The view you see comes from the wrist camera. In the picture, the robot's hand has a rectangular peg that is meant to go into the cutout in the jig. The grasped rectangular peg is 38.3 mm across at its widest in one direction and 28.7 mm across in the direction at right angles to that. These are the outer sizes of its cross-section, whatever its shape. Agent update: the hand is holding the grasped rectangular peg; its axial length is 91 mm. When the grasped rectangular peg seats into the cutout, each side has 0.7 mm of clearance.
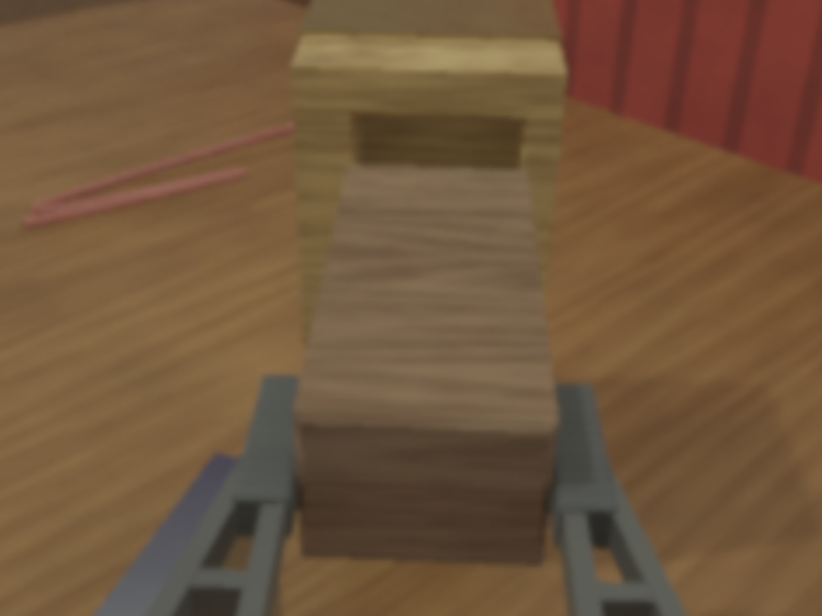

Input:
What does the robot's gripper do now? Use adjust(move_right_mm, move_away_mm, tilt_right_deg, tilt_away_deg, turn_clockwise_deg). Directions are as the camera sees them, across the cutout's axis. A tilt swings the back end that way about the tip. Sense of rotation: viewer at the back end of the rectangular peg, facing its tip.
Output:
adjust(0.1, 0.0, 0, 0, 0)
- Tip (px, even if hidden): [435, 225]
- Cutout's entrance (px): [437, 178]
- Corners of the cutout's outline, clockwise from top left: [354, 116], [524, 120], [515, 236], [356, 231]
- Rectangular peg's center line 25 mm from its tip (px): [432, 281]
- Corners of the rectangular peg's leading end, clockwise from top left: [353, 168], [520, 173], [512, 280], [355, 275]
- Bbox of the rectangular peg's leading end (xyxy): [353, 168, 520, 280]
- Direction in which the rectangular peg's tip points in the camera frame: [0.04, -0.55, 0.84]
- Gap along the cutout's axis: 25.8 mm
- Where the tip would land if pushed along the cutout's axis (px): [436, 177]
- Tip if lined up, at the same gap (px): [435, 226]
